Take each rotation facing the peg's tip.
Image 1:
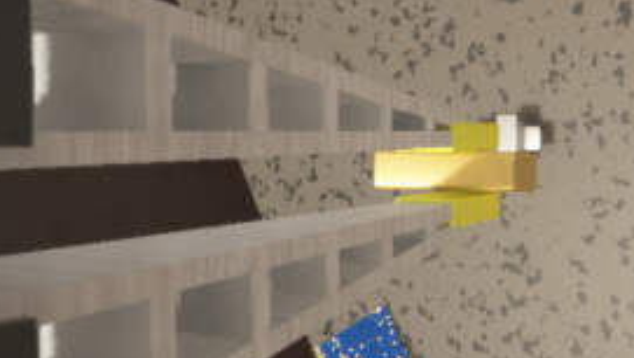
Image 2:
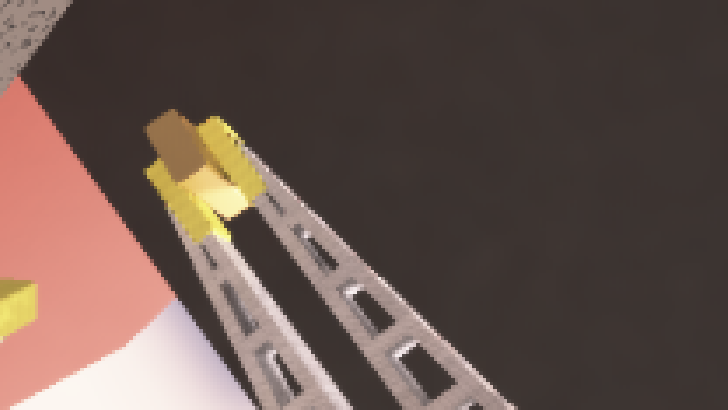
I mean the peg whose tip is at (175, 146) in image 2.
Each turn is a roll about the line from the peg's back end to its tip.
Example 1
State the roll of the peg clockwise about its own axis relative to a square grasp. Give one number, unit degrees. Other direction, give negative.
5
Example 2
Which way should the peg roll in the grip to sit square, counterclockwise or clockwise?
Counterclockwise
